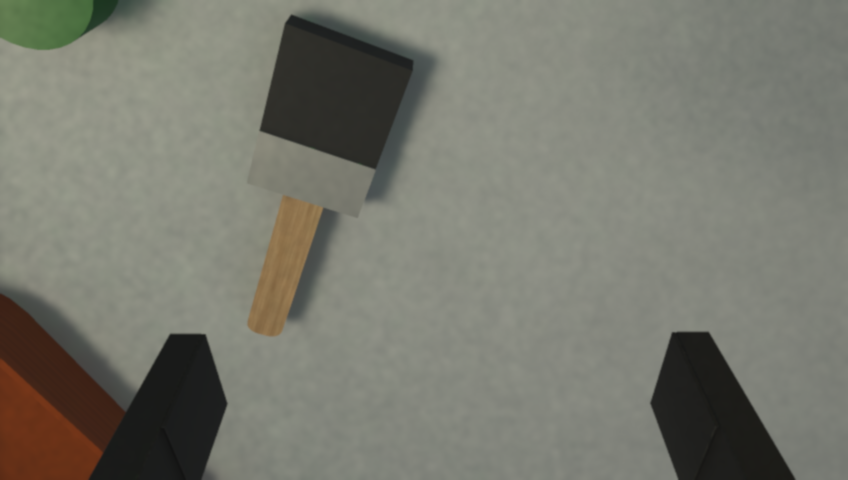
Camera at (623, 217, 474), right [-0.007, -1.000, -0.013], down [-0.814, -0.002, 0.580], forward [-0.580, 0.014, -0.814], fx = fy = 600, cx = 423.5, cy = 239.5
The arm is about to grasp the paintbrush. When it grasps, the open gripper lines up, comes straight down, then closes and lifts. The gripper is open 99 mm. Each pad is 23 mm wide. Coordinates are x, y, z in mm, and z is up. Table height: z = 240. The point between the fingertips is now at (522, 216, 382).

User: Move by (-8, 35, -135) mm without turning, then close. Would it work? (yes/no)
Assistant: yes

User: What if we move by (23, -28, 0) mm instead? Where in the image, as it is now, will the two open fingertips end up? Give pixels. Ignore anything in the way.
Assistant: (332, 291) and (828, 288)

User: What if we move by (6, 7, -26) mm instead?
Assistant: (214, 278) and (604, 276)

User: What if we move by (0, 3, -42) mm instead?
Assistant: (251, 258) and (604, 256)

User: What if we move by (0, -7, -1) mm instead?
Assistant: (250, 368) and (692, 367)

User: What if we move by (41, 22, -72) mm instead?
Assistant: (185, 79) and (535, 75)

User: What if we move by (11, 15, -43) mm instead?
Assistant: (198, 222) and (563, 219)

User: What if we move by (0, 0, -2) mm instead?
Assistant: (220, 363) and (657, 361)
